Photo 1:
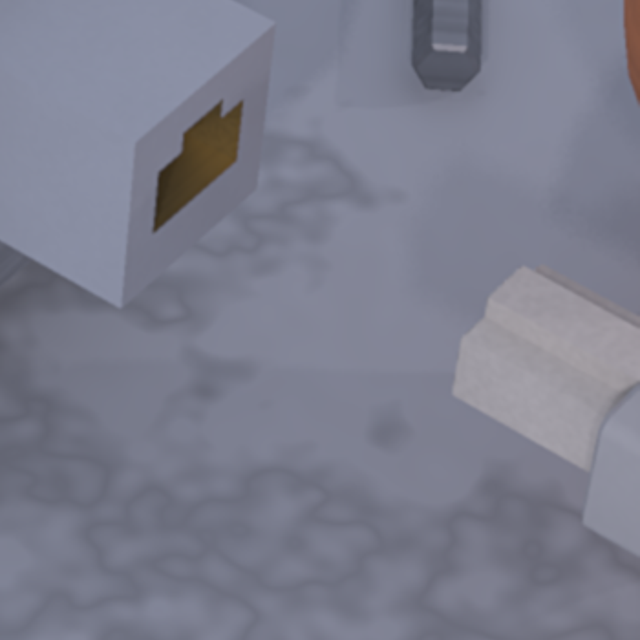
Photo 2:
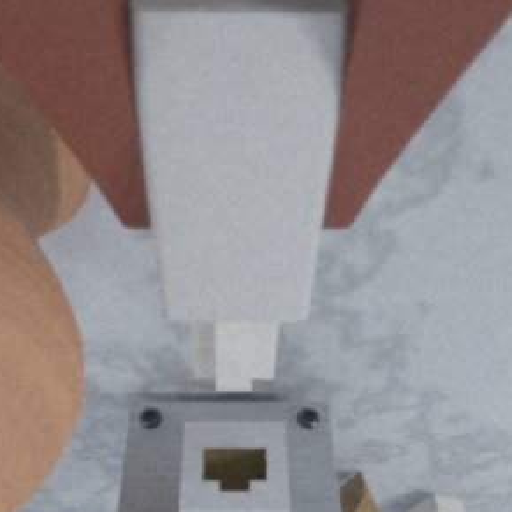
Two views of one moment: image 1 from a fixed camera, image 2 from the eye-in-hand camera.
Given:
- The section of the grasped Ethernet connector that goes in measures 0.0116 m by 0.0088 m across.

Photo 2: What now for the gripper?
It's lined up and straight, so push it straight in.
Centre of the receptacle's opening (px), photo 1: (198, 166)
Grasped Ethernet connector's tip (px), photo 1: (495, 327)
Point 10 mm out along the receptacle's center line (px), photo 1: (293, 218)
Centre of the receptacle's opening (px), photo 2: (234, 464)
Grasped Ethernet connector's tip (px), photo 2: (234, 362)
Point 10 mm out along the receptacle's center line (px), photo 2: (234, 435)
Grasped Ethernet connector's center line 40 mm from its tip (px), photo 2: (237, 107)
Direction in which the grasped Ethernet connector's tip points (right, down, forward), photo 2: [-0.01, 0.62, 0.79]
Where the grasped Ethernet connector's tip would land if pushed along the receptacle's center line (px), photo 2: (234, 464)
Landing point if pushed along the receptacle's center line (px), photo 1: (198, 166)
